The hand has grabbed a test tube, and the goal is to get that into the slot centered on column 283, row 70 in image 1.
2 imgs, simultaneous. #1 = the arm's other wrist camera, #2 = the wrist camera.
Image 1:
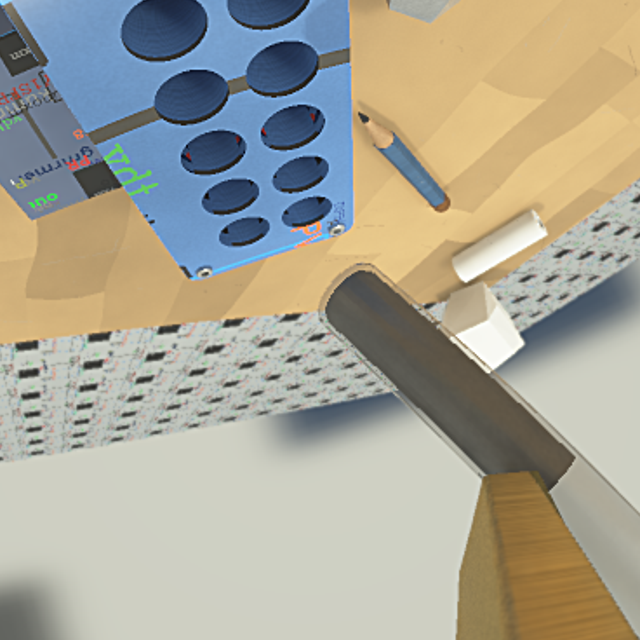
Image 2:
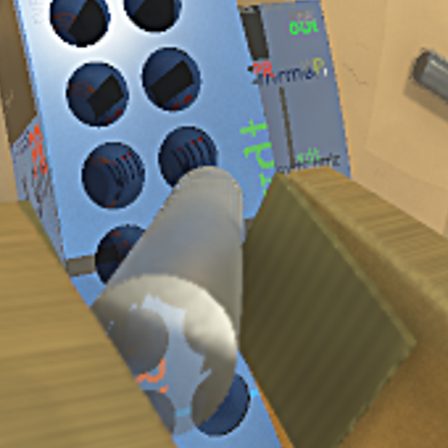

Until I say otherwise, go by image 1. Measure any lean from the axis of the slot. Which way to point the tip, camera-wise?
Toward the camera.
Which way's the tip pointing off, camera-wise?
Away from the camera.
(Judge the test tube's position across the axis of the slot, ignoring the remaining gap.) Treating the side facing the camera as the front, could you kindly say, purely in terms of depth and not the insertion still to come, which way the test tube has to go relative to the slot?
Toward the front
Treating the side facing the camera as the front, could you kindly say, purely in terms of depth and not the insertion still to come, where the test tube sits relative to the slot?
Behind it
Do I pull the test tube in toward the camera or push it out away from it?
Pull it in toward the camera, 6.6 mm.
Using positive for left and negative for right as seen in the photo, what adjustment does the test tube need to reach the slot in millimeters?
-4.2 mm
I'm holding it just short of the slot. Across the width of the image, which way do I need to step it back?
To the right.
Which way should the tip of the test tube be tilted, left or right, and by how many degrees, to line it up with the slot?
Right, 26 degrees
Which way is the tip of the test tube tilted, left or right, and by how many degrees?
Left, 26 degrees
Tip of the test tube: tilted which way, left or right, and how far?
26° to the left
